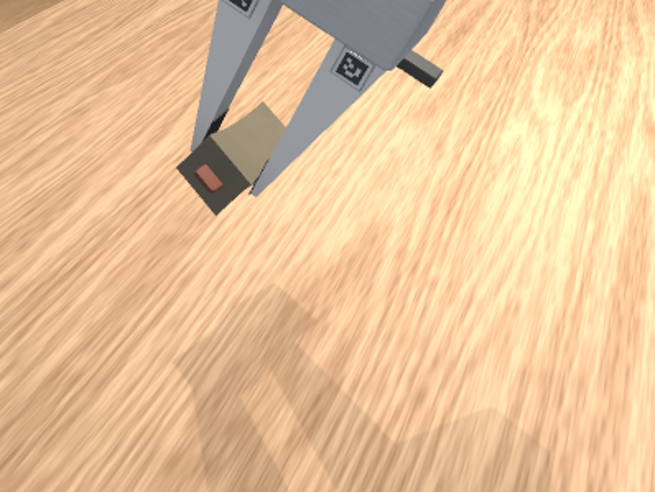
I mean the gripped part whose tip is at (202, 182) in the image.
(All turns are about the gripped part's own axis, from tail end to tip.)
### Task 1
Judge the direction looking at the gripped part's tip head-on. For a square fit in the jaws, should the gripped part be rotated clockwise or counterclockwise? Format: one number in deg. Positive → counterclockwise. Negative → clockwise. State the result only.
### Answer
15

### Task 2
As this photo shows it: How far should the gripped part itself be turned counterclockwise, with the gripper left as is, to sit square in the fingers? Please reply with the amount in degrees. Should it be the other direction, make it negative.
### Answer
15

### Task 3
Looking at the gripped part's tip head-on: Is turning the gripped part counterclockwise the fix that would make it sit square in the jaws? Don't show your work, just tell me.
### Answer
yes

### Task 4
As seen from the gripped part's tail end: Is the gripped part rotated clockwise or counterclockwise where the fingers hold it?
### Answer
counterclockwise
